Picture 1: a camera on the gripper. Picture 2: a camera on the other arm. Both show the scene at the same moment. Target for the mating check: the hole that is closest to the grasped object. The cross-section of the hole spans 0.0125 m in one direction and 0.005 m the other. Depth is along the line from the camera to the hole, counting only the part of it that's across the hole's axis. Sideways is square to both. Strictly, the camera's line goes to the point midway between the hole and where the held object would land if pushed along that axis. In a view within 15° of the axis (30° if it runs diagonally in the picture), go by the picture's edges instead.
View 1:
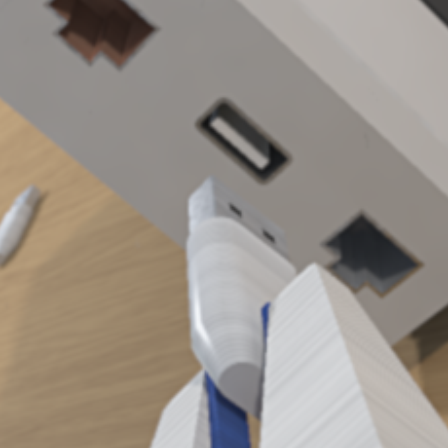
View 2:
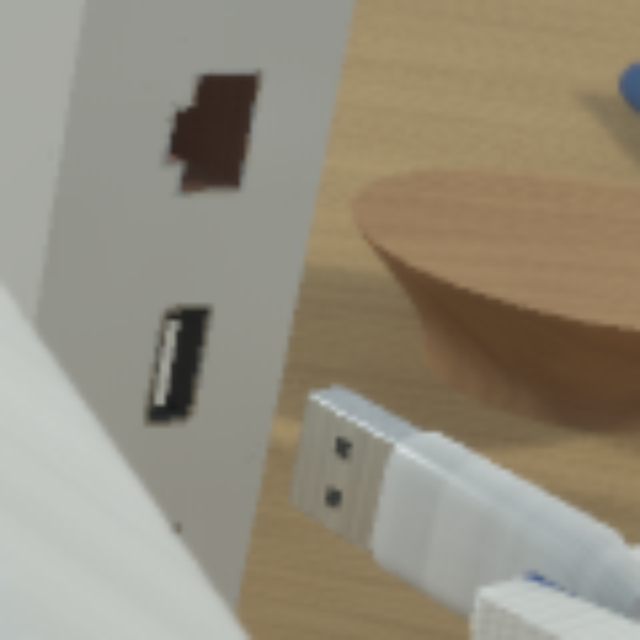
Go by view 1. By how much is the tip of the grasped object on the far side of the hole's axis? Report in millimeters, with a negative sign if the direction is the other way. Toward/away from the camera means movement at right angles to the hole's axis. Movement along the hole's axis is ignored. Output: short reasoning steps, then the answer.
View 1: tip at [236, 215], hole at [244, 141]
View 2: tip at [313, 444], hole at [177, 365]
Let g be the gap along the axis, d the offset away from view 1's camera, and s the offset to the right in view 1
s ≈ -0.3 mm
In view 1 it looks 8.9 mm out along the axis: 0.45 g + 0.89 d = 8.9
In view 2 it looks 14.8 mm out along the axis: 0.68 g - 0.21 d + 0.7 s = 14.8
Solving: g = 21.8 mm, d = -1.0 mm
Answer: -1.0
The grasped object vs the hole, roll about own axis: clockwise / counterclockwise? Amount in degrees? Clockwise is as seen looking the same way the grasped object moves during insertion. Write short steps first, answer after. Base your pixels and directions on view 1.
Across its tip, its midline runs from [224, 228] to [249, 202]
Matched to the hole, that would run from [223, 228] to [249, 203]
So it's rolled about 2° counterclockwise
Answer: counterclockwise, 2°
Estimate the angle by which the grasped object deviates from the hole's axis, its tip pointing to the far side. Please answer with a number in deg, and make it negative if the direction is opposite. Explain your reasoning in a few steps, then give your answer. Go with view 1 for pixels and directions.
If it were straight, the grasped object would be seen about 30° from end-on
It's seen about 26° from end-on
Its rear end leans 30 - 26 = 4° to the near side, so its tip points to the far side
Answer: 4
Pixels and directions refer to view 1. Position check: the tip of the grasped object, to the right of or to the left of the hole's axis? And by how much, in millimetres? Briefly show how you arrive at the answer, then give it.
Tip at [236, 215], hole at [244, 141]
Gap along the axis ≈ 21.8 mm
Pushed straight in, it lands at [242, 134]
Its miss has a component of 2.6 px left
Scale that way ≈ 7.36 px/mm
Offset = 2.6 / 7.36 = 0.4 mm
Answer: left, 0.4 mm
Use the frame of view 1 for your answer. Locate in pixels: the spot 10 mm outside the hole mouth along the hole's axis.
[241, 177]
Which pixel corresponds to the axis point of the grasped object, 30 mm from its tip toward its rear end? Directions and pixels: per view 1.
[253, 345]
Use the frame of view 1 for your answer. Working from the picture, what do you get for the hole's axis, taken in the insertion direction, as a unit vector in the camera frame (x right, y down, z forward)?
[0.09, -0.59, 0.80]
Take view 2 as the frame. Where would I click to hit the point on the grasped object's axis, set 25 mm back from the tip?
[512, 561]
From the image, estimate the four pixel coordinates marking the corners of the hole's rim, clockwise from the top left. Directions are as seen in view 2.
[167, 311], [208, 308], [188, 417], [147, 422]
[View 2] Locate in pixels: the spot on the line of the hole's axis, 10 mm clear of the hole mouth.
[234, 404]
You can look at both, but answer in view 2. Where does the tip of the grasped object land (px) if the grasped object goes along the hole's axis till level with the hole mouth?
[183, 356]
